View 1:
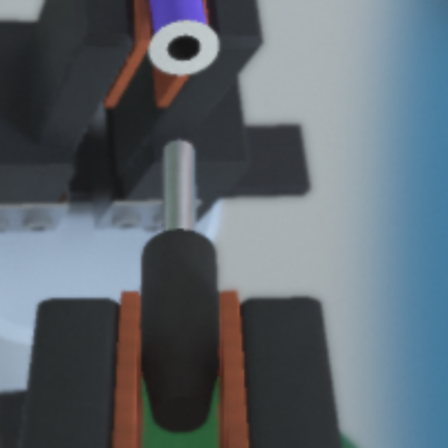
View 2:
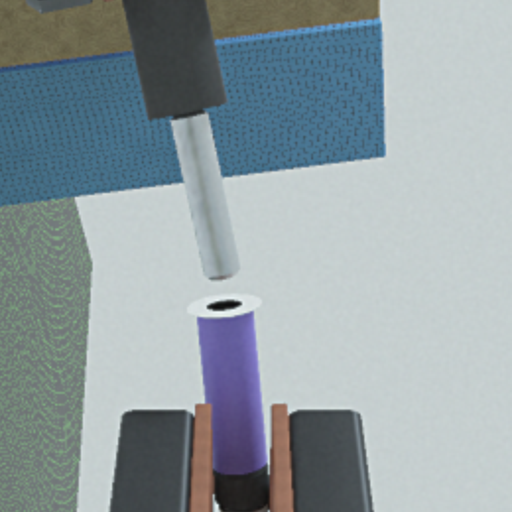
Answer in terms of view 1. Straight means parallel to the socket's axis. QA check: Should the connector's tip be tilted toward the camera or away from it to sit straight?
The tip should be tilted 5° toward the camera.

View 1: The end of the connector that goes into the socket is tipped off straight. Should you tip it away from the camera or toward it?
toward

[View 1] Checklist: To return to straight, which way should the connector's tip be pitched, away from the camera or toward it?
The tip should be pitched 5° toward the camera.

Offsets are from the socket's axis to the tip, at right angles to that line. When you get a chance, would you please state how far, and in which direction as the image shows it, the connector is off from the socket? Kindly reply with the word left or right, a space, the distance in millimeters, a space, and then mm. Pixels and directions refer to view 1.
left 2.7 mm

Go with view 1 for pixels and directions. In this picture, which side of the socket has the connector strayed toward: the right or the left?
It has strayed toward the left.

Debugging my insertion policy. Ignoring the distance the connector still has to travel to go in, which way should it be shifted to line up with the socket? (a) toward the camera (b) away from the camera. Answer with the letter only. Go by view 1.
a

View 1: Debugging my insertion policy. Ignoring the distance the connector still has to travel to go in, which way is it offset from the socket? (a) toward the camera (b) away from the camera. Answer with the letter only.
b

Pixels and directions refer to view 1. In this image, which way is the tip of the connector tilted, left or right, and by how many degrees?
Right, 6 degrees
